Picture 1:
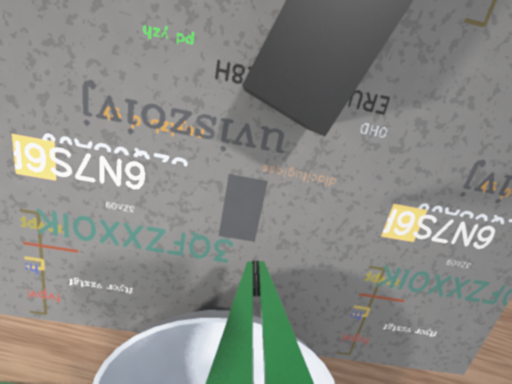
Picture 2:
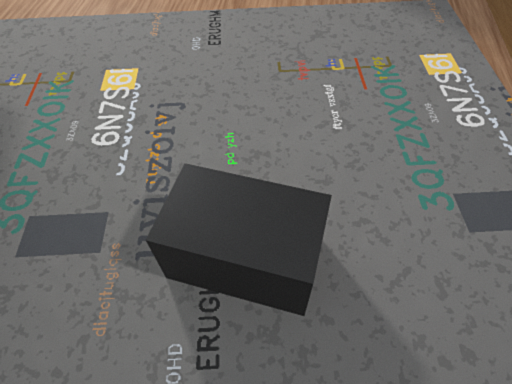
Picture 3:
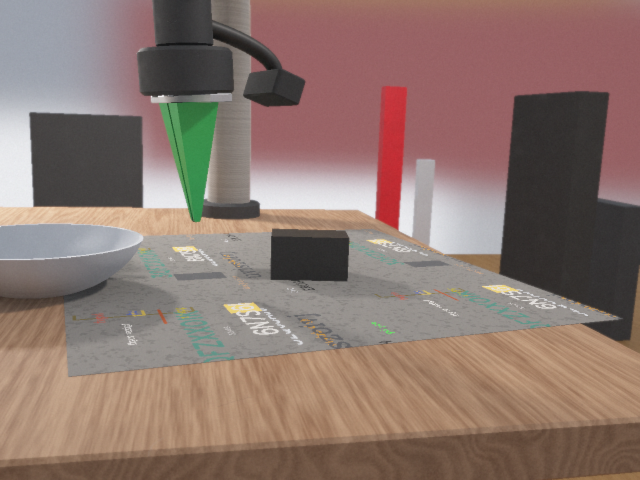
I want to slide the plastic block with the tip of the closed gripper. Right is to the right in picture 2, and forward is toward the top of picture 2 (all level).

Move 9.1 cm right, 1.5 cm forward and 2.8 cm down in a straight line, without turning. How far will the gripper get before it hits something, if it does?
About 6.8 cm
